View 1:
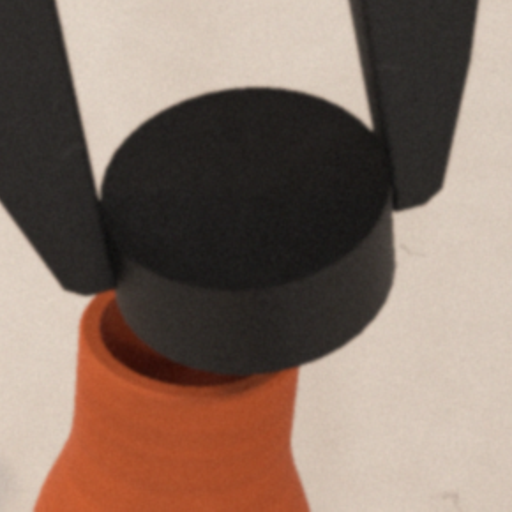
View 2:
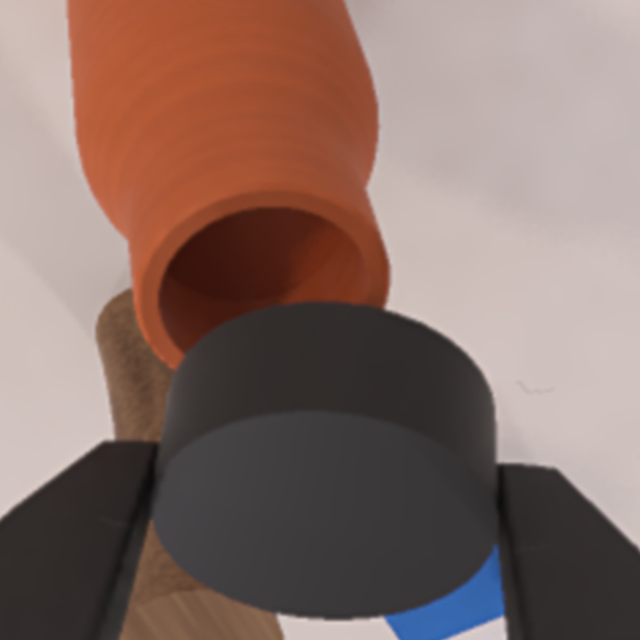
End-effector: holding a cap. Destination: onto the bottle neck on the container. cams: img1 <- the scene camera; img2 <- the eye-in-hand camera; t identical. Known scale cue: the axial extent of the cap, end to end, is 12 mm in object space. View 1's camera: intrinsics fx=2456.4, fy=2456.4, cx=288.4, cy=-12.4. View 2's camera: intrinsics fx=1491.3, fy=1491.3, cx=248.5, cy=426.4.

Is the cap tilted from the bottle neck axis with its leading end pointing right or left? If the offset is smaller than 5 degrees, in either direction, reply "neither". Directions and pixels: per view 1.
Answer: right
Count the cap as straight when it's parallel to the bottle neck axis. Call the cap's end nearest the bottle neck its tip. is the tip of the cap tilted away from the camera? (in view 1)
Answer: yes
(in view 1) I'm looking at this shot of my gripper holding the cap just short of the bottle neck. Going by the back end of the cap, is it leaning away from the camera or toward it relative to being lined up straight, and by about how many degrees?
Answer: Toward the camera, 11°
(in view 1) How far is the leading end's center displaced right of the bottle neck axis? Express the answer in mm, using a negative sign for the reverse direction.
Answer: 6
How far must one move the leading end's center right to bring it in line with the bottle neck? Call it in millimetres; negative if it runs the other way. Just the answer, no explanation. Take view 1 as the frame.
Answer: -6
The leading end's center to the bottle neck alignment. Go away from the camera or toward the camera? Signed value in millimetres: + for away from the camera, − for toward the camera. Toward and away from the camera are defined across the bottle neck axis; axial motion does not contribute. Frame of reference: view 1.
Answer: 4
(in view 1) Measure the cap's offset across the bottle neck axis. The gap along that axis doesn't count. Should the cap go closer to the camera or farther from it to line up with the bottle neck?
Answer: Farther
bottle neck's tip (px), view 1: [191, 329]
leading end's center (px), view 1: [254, 269]
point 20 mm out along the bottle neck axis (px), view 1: [205, 173]
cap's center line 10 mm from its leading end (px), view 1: [246, 200]
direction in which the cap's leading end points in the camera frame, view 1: [0.07, 0.77, 0.63]
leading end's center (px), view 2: [330, 414]
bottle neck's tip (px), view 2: [264, 296]
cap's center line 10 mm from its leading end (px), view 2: [324, 503]
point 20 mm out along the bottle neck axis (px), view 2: [295, 440]
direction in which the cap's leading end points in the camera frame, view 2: [0.09, -0.76, 0.64]
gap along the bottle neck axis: 11 mm
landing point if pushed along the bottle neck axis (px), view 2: [311, 338]
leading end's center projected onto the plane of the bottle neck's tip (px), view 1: [245, 356]
